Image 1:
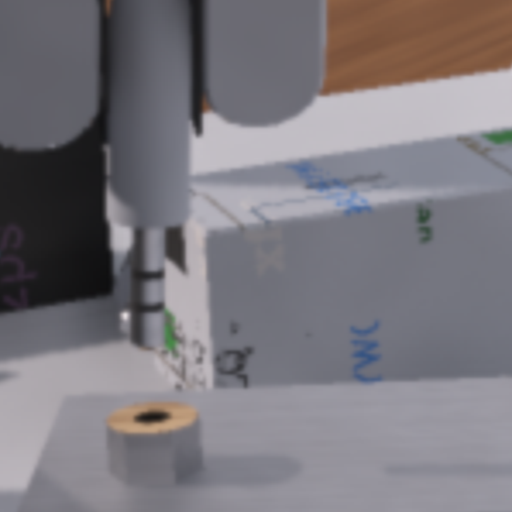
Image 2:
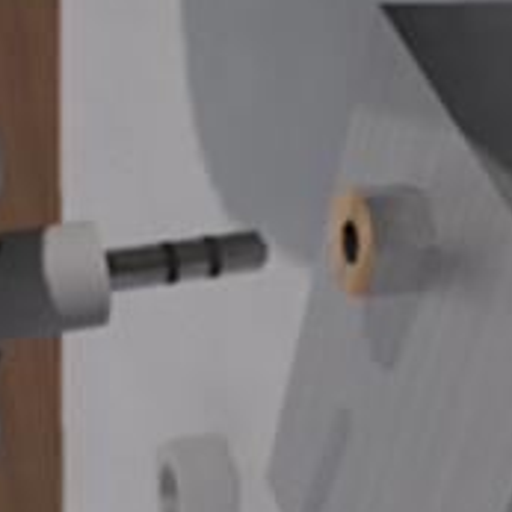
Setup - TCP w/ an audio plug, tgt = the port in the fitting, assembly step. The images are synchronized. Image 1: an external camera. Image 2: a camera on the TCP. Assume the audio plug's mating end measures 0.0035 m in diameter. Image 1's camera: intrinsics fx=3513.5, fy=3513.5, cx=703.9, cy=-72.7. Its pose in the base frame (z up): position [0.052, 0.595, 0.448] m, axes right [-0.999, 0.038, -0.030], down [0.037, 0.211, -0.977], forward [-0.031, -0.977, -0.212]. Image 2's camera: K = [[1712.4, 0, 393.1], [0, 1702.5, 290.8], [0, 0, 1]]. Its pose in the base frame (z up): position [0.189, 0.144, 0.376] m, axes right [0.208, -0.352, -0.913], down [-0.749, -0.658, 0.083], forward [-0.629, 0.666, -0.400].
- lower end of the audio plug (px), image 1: (147, 346)
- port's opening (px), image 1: (152, 417)
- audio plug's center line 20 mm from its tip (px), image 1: (149, 161)
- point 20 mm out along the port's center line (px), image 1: (140, 235)
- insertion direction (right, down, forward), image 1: [0.03, 0.98, 0.21]
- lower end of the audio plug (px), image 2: (263, 249)
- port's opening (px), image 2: (350, 242)
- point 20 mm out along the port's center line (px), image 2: (118, 259)
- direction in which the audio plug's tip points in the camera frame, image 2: [0.92, -0.15, 0.37]
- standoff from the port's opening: 8 mm
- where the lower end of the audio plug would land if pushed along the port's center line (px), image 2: (350, 242)
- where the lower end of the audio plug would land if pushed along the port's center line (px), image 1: (152, 417)

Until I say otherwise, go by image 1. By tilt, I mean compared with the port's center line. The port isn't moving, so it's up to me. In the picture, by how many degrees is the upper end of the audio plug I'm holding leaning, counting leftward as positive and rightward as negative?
-4°

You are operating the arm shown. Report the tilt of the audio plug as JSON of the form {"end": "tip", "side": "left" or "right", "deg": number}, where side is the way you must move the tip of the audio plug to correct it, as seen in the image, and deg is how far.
{"end": "tip", "side": "right", "deg": 4}

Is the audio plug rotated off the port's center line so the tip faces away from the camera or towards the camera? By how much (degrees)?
1 degree towards

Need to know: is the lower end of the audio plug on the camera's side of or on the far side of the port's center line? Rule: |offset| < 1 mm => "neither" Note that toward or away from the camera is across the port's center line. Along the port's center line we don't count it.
neither

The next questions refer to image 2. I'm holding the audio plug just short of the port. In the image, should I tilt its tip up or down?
Down
